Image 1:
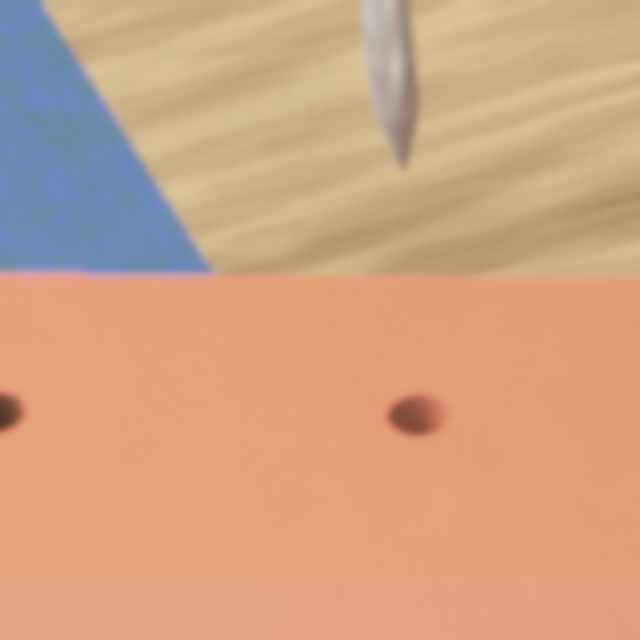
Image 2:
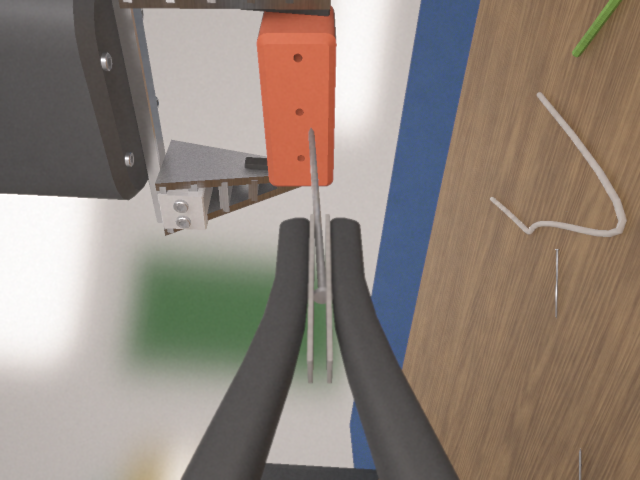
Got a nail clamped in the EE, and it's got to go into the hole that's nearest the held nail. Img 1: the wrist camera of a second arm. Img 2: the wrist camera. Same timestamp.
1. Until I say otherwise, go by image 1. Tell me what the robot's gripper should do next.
Swing the nail's rear end 3° to the near side, pivoting on its leading end. Move the nail 0.5 mm left and 3.7 mm to the near side. Then push it straight in.

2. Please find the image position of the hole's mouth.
(418, 415)

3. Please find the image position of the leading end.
(403, 168)

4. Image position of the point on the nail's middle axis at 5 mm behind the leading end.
(391, 54)

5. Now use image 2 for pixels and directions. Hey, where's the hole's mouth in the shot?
(299, 112)

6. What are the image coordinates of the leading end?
(311, 127)

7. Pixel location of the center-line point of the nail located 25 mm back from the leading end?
(314, 177)

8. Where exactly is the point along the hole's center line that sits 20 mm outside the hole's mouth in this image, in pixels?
(297, 147)

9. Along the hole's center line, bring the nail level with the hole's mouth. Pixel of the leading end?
(311, 112)

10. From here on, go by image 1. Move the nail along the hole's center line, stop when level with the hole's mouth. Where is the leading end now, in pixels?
(424, 356)

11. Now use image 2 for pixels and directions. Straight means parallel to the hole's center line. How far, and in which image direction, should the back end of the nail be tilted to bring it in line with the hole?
3° to the left

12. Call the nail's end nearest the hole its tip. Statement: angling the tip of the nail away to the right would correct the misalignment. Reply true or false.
true
